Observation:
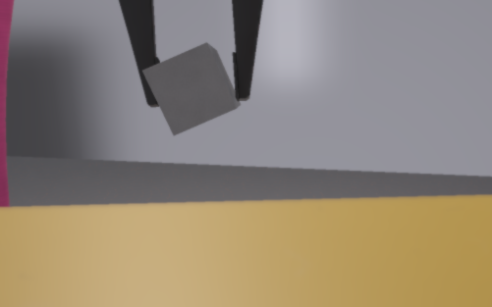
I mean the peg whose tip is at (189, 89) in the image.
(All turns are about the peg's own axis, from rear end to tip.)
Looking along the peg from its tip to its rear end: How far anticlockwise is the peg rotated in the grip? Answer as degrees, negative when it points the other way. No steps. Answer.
19
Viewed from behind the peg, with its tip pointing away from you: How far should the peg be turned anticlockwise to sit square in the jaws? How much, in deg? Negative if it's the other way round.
19
